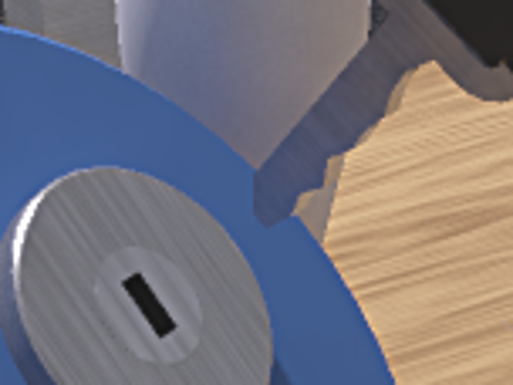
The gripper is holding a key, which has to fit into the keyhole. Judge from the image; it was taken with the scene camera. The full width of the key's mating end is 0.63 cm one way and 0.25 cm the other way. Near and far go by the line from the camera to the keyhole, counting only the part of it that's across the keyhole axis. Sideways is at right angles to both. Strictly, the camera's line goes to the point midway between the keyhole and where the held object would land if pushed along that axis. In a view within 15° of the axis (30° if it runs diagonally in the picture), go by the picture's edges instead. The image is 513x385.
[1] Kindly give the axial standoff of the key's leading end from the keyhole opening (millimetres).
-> 19

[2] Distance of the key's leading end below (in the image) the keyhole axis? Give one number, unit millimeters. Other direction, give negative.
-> 0

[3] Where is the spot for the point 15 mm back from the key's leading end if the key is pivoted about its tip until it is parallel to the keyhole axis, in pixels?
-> (372, 138)

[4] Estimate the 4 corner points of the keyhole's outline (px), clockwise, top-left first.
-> (120, 282), (138, 271), (177, 327), (159, 339)

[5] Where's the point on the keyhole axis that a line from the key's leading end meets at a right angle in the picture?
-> (268, 217)

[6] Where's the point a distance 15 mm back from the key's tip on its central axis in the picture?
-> (360, 110)

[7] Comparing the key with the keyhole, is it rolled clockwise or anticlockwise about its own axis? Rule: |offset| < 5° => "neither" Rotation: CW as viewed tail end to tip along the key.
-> neither

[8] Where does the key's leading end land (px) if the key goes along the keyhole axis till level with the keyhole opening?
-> (148, 304)

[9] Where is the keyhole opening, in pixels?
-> (149, 305)

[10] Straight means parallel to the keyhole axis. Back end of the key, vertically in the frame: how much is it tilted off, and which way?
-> 9.9°, up

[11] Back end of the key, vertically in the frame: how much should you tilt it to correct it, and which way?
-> 9.9°, down
